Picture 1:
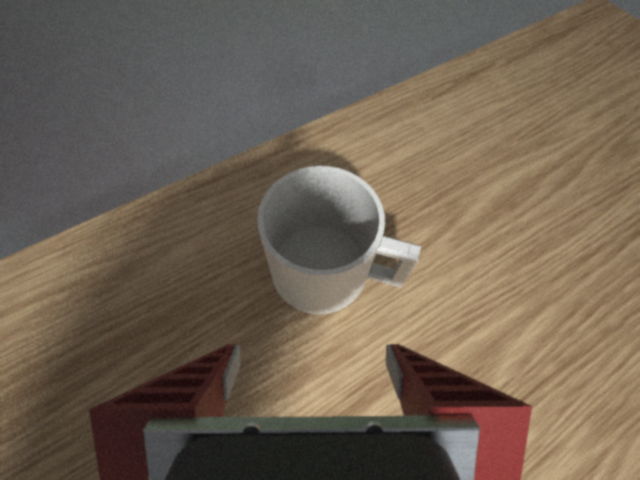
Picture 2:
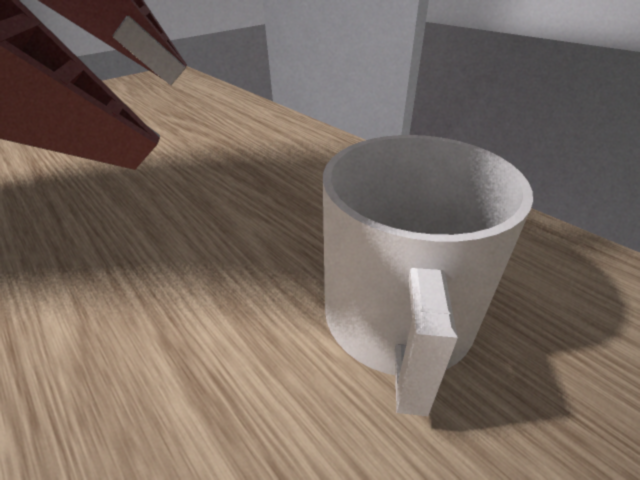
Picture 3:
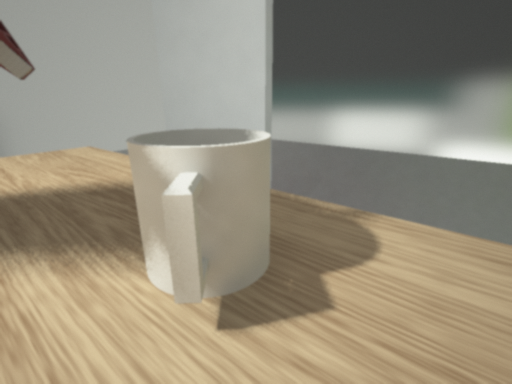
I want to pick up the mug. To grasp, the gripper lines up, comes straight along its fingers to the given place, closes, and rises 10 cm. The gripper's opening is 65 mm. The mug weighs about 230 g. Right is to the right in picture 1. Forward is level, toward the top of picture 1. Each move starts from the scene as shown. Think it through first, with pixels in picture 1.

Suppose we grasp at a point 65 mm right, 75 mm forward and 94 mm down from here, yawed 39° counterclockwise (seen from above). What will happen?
Open fingertips: (366, 301) and (425, 253)
Their height above the table: 28 mm
Way in: clear.
The fingers overlap it by 16 mm from their tips.
Width at the pads: 14 mm
Once gripped, the pads press on it head-on.
Weight: about 230 g
Center of mass: (327, 251)
The pads can hold that.
Answer: It's held firmly, and lifts cleanly.

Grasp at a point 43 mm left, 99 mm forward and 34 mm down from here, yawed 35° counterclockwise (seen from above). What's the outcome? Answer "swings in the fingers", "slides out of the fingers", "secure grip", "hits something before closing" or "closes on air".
Open fingertips: (204, 233) and (290, 185)
Their height above the table: 88 mm
Way in: clear.
The fingers overlap it by 1 mm from their tips.
They meet a corner or a slope.
That's too steep for friction to hold.
Answer: slides out of the fingers

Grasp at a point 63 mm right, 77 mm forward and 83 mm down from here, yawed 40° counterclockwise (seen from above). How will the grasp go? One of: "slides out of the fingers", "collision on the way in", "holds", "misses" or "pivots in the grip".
Open fingertips: (366, 295) and (425, 244)
Their height above the table: 39 mm
Way in: clear.
The fingers overlap it by 21 mm from their tips.
Width at the pads: 14 mm
Once gripped, the pads press on it head-on.
Weight: about 230 g
Center of mass: (327, 251)
The pads can hold that.
Answer: holds

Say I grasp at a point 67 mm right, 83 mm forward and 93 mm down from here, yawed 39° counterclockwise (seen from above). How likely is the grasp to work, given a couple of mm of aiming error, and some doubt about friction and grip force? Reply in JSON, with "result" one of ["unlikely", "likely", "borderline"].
Open fingertips: (367, 290) and (425, 243)
Their height above the table: 29 mm
Way in: clear.
The fingers overlap it by 24 mm from their tips.
Width at the pads: 14 mm
Once gripped, the pads press on it head-on.
Weight: about 230 g
Center of mass: (327, 251)
The pads can hold that.
Answer: {"result": "likely"}

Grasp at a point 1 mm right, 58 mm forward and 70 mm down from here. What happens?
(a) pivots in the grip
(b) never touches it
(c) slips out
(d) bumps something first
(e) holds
Open fingertips: (268, 285) and (361, 285)
Their height above the table: 52 mm
Way in: clear.
The fingers overlap it by 15 mm from their tips.
They meet a corner or a slope.
That's too steep for friction to hold.
Answer: c
